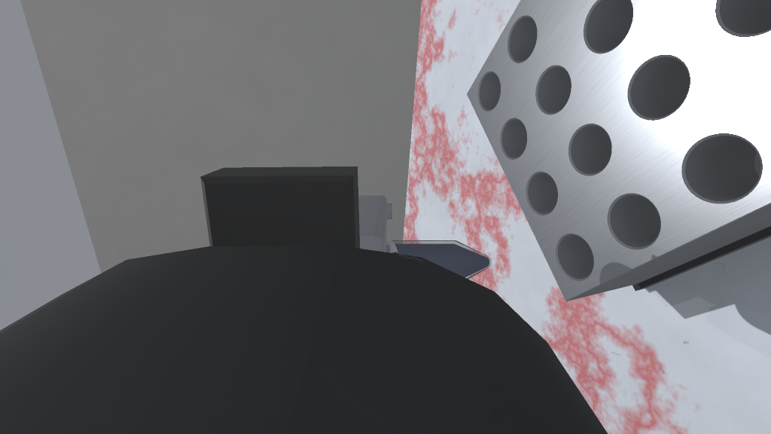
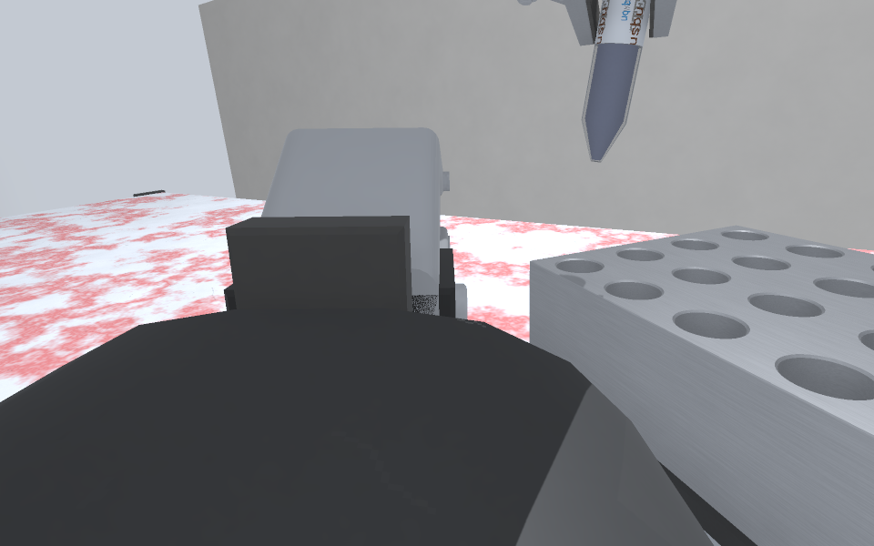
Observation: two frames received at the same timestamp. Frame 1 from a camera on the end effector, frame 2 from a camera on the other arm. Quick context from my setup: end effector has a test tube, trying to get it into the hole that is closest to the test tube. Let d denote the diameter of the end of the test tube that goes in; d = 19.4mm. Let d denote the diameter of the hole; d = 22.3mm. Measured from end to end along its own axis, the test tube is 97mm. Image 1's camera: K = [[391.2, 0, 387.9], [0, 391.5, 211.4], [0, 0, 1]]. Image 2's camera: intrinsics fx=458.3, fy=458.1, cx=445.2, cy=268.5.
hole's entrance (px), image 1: (573, 257)
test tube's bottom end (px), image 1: (488, 261)
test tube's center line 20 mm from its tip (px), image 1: (449, 262)
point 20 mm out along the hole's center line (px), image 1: (542, 263)
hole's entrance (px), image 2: (579, 265)
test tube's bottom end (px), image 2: (595, 161)
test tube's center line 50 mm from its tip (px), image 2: (619, 41)
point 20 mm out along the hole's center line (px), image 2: (580, 226)
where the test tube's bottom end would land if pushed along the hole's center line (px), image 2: (590, 265)
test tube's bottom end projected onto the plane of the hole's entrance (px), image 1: (573, 246)

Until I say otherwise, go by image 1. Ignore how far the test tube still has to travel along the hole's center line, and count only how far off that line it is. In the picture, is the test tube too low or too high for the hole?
It's too high in the picture.

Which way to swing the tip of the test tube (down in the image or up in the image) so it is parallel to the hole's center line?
up

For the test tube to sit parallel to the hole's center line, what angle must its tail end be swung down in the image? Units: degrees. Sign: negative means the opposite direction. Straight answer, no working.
7

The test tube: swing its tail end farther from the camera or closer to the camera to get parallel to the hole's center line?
farther

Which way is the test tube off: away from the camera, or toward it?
toward
